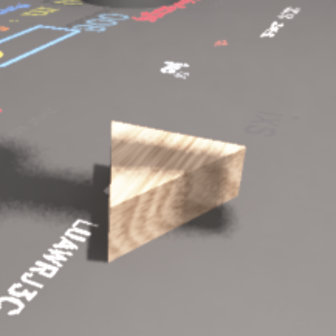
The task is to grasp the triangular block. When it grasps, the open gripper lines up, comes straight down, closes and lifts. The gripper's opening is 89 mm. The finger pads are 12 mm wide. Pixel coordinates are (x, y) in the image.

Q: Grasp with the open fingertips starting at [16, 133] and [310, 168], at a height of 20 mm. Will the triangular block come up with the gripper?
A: No.
